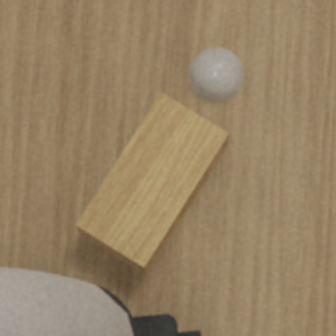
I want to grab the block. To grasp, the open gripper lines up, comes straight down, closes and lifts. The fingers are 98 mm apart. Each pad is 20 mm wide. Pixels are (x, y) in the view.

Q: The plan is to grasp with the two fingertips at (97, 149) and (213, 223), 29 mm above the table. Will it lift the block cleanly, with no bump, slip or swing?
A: Yes
